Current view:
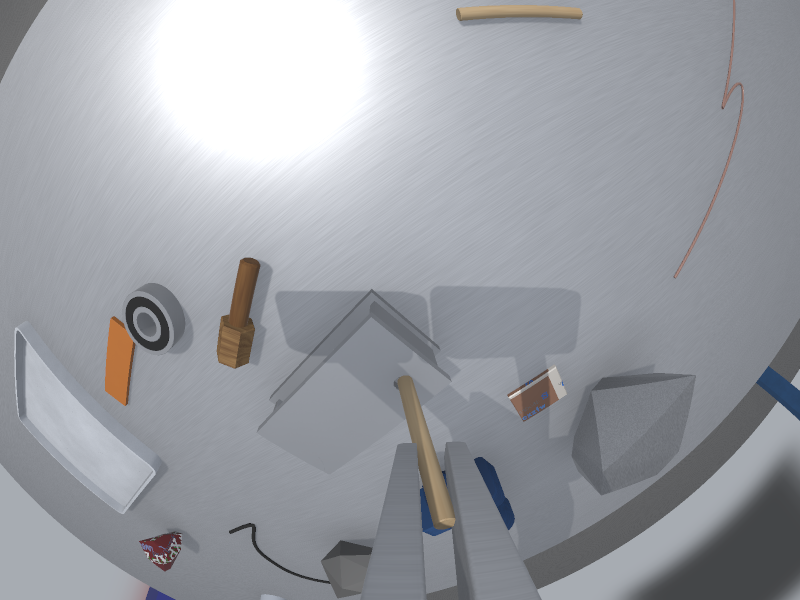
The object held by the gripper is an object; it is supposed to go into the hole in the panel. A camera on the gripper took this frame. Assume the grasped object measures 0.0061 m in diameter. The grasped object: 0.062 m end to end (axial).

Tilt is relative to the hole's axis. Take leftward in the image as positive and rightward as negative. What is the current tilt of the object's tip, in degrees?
4.4°
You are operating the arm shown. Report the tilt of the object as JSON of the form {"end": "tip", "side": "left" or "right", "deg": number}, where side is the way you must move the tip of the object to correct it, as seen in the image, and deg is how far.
{"end": "tip", "side": "right", "deg": 4.4}
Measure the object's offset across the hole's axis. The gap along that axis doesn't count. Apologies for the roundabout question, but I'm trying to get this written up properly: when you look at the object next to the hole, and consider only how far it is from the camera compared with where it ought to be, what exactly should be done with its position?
Move it farther from the camera
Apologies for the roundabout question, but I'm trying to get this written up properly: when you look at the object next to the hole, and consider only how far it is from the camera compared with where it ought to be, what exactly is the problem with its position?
It's too close to the camera
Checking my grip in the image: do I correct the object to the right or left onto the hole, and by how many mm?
Left, 1.2 mm
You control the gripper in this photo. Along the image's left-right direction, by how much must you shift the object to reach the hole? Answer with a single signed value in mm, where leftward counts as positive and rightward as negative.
+1.2 mm
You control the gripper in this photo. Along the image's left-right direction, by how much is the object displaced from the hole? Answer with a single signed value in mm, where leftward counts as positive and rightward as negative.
-1.2 mm
